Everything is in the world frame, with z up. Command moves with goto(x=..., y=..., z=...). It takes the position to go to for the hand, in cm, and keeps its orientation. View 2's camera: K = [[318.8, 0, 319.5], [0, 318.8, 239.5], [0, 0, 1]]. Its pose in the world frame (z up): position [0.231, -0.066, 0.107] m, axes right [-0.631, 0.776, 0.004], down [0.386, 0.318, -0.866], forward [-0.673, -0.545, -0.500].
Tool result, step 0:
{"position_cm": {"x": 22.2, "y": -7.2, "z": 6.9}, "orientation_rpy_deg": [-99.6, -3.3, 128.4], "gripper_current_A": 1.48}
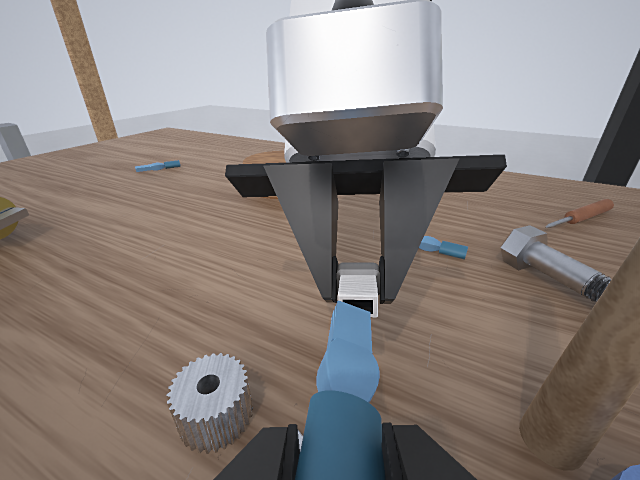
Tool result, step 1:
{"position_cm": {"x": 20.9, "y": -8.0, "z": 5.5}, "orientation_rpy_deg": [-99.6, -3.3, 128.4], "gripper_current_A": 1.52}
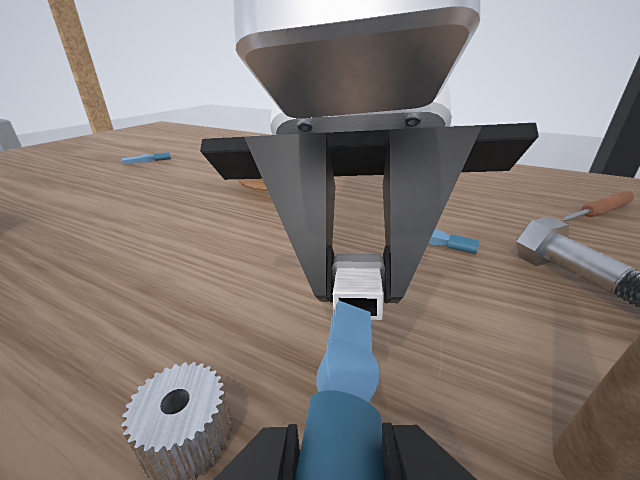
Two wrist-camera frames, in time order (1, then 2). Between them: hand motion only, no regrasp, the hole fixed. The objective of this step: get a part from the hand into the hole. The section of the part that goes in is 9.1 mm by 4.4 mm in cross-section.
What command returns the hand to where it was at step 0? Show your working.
Now at {"x": 20.9, "y": -8.0, "z": 5.5}
Move by {"x": 1.3, "y": 0.8, "z": 1.4}
x: 20.9 + 1.3 = 22.2
y: -8.0 + 0.8 = -7.2
z: 5.5 + 1.4 = 6.9
So: goto(x=22.2, y=-7.2, z=6.9)

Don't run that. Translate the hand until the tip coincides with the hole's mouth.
goto(x=20.7, y=-7.9, z=5.6)
